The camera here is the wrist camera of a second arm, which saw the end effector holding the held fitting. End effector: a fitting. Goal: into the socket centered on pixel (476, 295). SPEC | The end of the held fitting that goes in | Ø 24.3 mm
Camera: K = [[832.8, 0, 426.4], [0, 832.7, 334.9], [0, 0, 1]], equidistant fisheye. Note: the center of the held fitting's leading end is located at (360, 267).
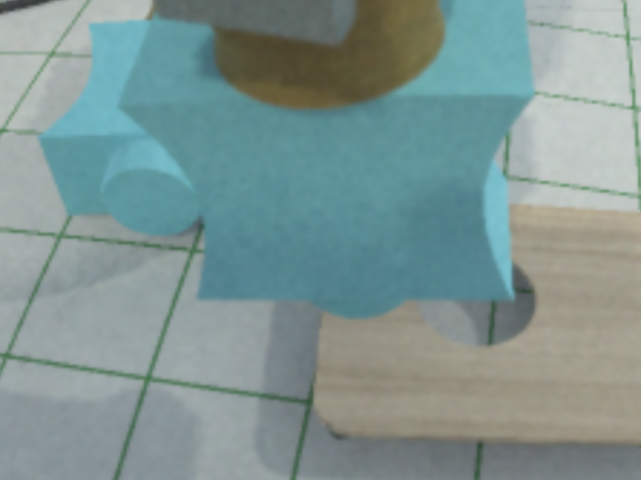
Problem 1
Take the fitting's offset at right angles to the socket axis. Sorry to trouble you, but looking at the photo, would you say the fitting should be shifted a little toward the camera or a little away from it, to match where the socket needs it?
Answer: away
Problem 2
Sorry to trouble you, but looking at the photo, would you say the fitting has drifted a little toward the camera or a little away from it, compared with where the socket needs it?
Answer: toward
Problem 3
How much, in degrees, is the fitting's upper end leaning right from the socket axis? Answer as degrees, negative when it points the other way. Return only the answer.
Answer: -4
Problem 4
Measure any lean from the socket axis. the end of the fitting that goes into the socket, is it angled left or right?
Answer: right
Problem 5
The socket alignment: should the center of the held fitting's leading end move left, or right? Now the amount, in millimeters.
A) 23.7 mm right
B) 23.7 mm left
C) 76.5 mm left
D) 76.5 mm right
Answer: A
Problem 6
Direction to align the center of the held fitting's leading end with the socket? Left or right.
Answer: right
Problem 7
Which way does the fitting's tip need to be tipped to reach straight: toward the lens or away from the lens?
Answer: Toward the lens, by 2°.
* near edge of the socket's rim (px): (474, 346)
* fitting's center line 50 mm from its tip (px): (332, 58)
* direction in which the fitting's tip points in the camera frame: [0.02, 0.53, 0.85]
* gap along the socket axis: 22.6 mm
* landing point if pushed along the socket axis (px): (362, 334)
